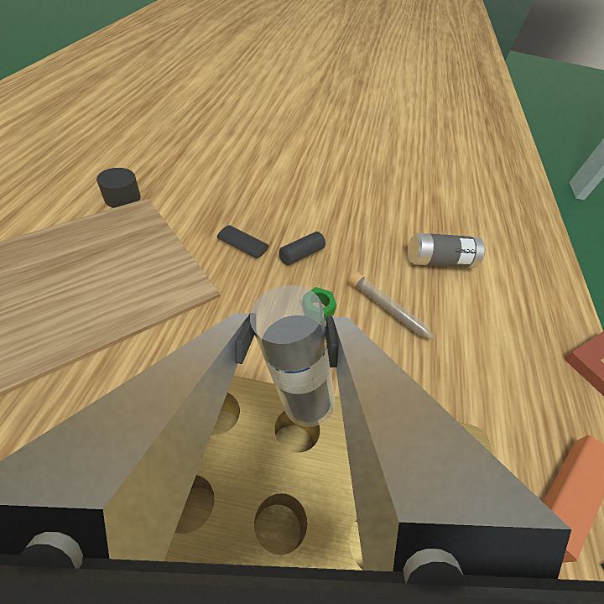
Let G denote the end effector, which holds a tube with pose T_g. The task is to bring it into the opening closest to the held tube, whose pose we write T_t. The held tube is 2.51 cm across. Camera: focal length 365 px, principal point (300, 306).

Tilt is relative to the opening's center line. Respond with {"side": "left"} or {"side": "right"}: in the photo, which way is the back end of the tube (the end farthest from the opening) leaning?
{"side": "left"}
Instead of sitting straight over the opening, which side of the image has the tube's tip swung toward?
Right
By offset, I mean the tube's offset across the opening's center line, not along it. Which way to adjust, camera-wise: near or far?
Far.
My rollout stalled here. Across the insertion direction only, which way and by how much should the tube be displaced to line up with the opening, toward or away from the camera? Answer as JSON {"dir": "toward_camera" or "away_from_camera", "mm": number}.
{"dir": "away_from_camera", "mm": 3}
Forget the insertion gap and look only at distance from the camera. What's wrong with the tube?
Too close to the camera.
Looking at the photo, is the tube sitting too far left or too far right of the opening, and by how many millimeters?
Too far right, 2 mm
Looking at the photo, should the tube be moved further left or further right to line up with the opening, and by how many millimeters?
Further left, 2 mm
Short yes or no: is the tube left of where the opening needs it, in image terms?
No
